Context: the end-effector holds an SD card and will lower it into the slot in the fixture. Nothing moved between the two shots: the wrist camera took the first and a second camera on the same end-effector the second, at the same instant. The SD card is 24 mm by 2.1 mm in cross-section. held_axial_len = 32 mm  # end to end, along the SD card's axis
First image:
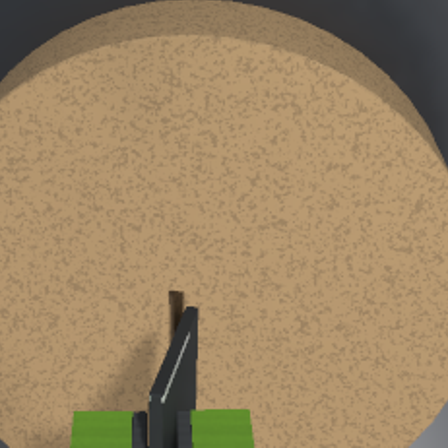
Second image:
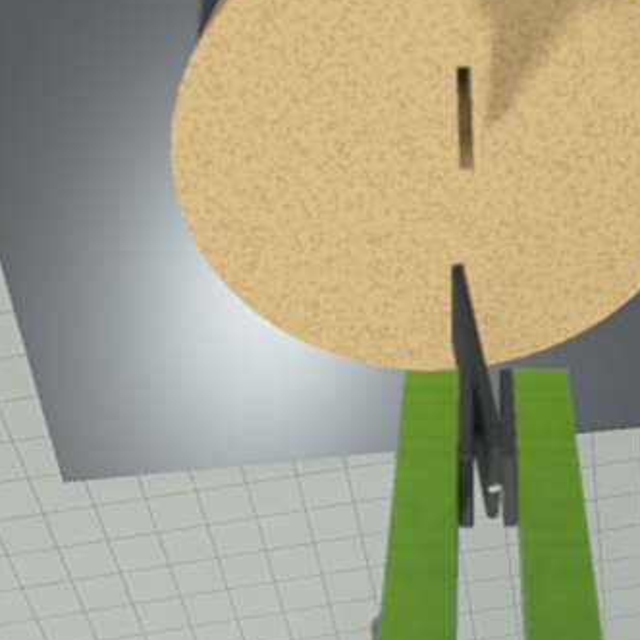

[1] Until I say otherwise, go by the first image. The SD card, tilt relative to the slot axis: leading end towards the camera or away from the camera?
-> Away
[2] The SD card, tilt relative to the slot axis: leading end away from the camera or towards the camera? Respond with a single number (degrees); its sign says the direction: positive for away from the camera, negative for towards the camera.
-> 14.0
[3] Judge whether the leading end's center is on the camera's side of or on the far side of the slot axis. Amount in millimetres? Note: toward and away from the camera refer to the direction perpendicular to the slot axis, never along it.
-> 19 mm to the camera's side
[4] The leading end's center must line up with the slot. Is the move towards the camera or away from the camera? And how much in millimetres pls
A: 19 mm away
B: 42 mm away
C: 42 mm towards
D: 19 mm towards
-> A
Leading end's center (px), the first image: [191, 374]
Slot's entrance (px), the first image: [176, 342]
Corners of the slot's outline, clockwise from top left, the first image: [168, 292], [183, 292], [184, 391], [171, 390]
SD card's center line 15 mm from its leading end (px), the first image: [175, 418]
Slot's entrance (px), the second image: [465, 119]
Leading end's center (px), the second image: [456, 302]
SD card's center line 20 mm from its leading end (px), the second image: [479, 409]
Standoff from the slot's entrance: 32 mm
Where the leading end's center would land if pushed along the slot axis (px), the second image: [447, 196]
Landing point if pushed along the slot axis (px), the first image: [197, 265]
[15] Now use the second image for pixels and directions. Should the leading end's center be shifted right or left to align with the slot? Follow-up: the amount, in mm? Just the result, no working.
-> 6 mm right
